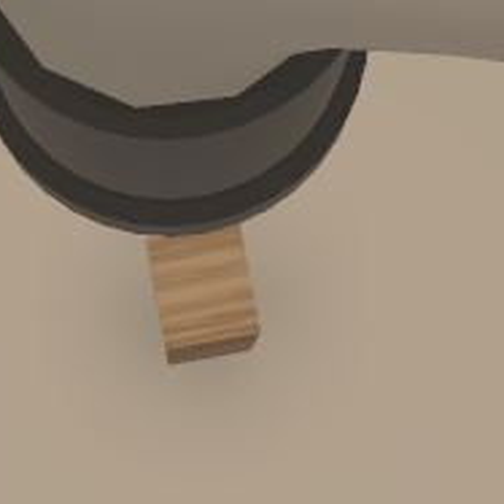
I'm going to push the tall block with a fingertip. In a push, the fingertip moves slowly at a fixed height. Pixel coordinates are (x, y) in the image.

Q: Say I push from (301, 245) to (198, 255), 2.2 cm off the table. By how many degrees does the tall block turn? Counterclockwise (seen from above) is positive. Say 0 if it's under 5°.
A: 38
